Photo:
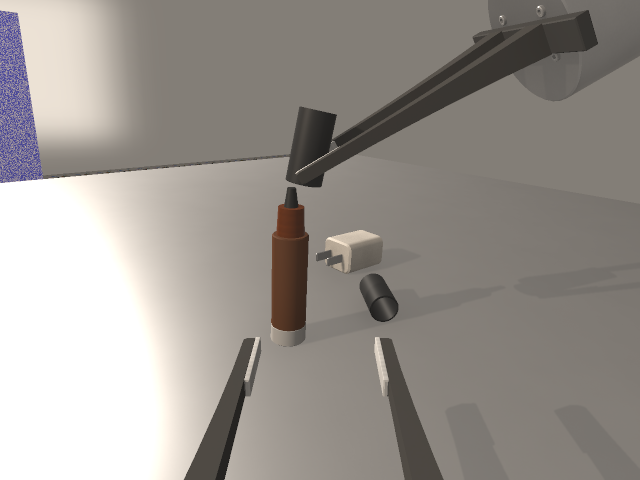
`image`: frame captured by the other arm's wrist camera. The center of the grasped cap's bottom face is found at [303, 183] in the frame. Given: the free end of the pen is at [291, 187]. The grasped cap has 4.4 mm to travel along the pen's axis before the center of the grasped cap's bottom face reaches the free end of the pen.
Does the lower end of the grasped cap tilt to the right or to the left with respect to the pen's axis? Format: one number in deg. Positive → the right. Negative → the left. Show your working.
Lower end at [303, 183]
30 mm back along its center line: [315, 122]
If it were straight, that would be at [305, 121]
The difference has a component of 10.3 px to the right
At about 2.08 px/mm, that's 10.3 / 2.08 = 5.0 mm
Its top leans asin(5.0 / 30) = 10° that way, so its lower end points to the left
Answer: -10
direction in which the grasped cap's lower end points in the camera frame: [-0.21, 0.94, 0.27]
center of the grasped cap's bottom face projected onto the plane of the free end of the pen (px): [303, 191]
